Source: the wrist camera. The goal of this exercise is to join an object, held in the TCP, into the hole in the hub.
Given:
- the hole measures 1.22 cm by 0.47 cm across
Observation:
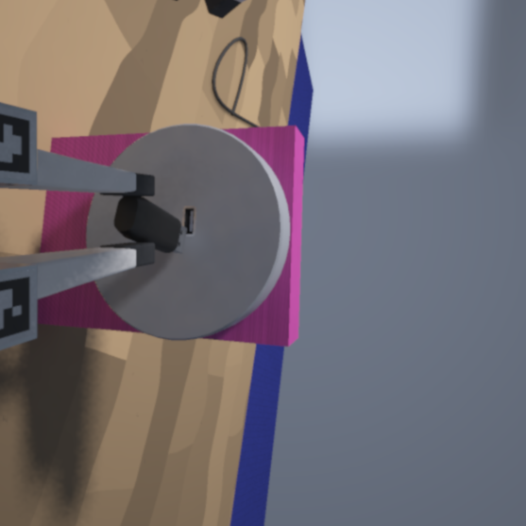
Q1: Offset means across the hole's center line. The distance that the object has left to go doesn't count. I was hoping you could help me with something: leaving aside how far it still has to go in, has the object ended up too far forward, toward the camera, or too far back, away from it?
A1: back
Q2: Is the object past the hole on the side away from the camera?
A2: Yes
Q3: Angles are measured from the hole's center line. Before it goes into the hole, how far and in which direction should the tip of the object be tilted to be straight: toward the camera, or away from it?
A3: 5° toward the camera
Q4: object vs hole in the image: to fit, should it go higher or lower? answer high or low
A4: high
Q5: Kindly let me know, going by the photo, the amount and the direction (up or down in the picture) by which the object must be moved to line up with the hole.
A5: Up, 9.5 mm
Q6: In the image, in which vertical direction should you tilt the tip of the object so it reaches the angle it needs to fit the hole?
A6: Up
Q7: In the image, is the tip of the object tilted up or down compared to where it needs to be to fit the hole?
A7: down
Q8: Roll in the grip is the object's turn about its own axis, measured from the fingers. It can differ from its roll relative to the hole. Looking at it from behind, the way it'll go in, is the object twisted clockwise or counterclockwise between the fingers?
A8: clockwise
